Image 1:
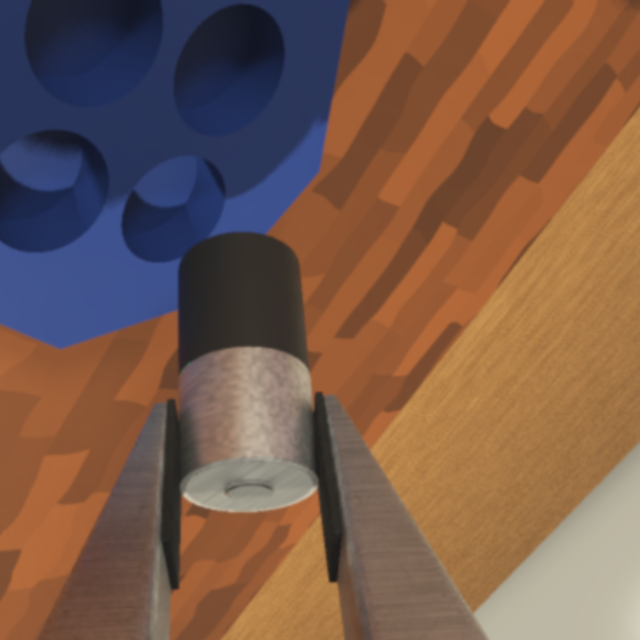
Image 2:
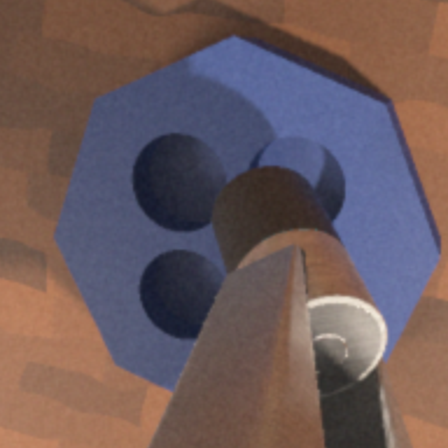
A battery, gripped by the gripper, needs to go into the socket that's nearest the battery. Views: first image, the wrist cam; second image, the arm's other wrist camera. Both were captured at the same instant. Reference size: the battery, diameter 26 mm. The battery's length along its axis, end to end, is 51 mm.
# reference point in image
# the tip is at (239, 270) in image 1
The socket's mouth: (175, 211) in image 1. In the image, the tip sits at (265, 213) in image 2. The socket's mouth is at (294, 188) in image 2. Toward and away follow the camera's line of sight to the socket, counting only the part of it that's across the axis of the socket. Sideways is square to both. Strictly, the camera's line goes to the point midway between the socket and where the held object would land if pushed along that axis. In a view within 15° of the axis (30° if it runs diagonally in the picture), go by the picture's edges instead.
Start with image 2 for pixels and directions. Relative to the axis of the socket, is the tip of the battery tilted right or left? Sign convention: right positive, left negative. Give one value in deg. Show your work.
Tip at (265, 213)
50 mm back along its center line: (322, 351)
If it were straight, that would be at (202, 271)
The difference has a component of 110.0 px right
At about 5.34 px/mm, that's 110.0 / 5.34 = 20.6 mm
Its rear end leans asin(20.6 / 50) = 24° that way, so its tip points left
So: -24
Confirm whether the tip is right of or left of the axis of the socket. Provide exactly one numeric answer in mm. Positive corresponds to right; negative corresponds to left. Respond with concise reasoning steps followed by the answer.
Tip at (265, 213), socket at (294, 188)
Gap along the axis ≈ 28.2 mm
Pushed straight in, it lands at (288, 192)
Its miss has a component of 6.9 px left
Scale that way ≈ 3.59 px/mm
Offset = 6.9 / 3.59 = 1.9 mm
So: -1.9
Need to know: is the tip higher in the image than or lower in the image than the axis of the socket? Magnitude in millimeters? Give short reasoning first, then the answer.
Tip at (265, 213), socket at (294, 188)
Gap along the axis ≈ 28.2 mm
Pushed straight in, it lands at (288, 192)
Its miss has a component of 4.2 px down in the image
Scale that way ≈ 3.63 px/mm
Offset = 4.2 / 3.63 = 1.2 mm
So: lower, 1.2 mm
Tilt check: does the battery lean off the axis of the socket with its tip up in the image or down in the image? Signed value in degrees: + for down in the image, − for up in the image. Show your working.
Tip at (265, 213)
50 mm back along its center line: (322, 351)
If it were straight, that would be at (202, 271)
The difference has a component of 87.1 px down in the image
At about 5.15 px/mm, that's 87.1 / 5.15 = 16.9 mm
Its rear end leans asin(16.9 / 50) = 20° that way, so its tip points up in the image
So: -20
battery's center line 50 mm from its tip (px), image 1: (249, 488)
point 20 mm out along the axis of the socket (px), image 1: (219, 258)
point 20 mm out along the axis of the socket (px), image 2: (279, 202)
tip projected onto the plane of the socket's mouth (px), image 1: (174, 203)
